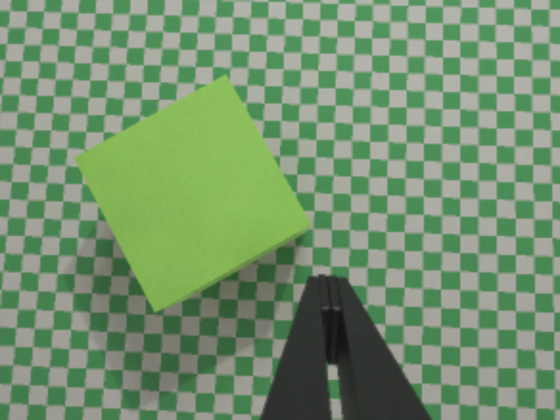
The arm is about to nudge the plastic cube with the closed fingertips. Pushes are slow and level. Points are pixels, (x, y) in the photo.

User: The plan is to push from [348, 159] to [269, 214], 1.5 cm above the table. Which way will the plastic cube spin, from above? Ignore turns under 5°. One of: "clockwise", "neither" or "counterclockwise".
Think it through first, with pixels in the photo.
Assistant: In the photo, it goes mostly left.
The center of mass is at [203, 200]. Projected to the push's height, it's at [208, 203].
The push's line passes below the center of mass.
Pushing left, below the center of mass, turns it clockwise.
Answer: clockwise
